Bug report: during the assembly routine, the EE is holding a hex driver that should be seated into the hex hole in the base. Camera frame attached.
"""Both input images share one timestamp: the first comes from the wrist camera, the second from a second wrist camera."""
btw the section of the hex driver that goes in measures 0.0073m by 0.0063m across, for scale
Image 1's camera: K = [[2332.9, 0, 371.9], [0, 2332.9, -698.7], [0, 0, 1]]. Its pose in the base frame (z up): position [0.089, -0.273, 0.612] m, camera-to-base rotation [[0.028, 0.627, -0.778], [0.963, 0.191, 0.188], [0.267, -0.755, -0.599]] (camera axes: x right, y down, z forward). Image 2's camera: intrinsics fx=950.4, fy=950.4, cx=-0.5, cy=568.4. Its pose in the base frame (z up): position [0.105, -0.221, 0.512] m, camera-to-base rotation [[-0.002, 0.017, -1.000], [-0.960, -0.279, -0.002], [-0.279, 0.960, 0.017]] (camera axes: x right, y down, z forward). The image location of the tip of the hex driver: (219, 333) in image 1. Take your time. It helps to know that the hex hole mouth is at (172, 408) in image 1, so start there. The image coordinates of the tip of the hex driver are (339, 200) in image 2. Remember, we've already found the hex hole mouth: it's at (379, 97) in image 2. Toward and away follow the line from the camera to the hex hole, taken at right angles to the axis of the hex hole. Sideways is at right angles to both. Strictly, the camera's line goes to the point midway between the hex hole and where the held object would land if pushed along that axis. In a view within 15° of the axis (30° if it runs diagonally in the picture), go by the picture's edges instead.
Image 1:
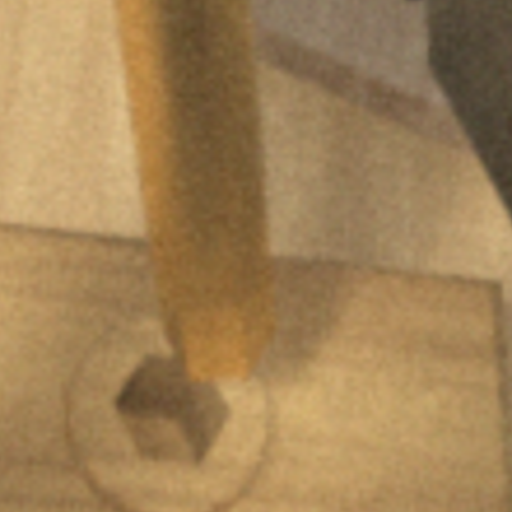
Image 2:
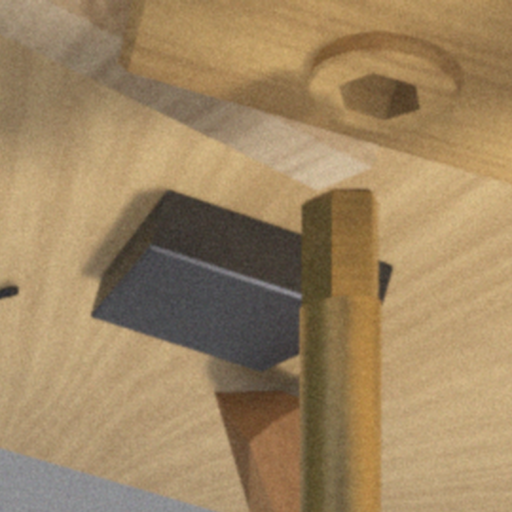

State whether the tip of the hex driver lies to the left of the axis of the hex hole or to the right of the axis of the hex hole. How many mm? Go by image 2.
0.8 mm left
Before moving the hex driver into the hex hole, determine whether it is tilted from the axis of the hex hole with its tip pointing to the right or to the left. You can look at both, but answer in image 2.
left
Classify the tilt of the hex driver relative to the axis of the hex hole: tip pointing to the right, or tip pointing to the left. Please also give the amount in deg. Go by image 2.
16.0° left
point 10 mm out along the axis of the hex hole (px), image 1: (206, 333)
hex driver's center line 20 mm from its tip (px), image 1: (201, 167)
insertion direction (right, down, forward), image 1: [-0.27, 0.76, 0.60]
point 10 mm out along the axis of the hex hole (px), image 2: (348, 200)
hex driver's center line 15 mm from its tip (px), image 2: (339, 359)
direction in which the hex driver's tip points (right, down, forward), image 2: [0.00, -1.00, 0.00]
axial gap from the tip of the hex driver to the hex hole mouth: 10.2 mm
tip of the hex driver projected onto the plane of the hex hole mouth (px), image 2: (371, 94)
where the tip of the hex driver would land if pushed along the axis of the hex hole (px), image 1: (184, 409)
